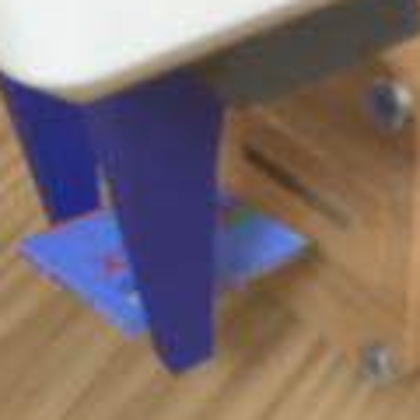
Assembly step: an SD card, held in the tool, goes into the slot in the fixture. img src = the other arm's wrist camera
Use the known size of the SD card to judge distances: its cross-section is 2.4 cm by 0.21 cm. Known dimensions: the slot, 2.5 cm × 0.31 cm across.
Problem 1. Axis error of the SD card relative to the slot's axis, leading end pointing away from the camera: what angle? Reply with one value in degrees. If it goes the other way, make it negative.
9

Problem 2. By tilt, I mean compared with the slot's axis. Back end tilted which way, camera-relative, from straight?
Toward the camera.
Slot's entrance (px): x=292, y=185
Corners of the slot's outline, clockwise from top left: x=242, y=140, x=347, y=216, x=347, y=234, x=242, y=157
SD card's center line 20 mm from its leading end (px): x=141, y=257
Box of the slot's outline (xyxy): [242, 140, 347, 234]
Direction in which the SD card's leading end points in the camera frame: [0.74, -0.35, 0.58]
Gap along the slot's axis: 8.8 mm
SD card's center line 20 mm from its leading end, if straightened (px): x=132, y=263
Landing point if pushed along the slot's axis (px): x=297, y=189
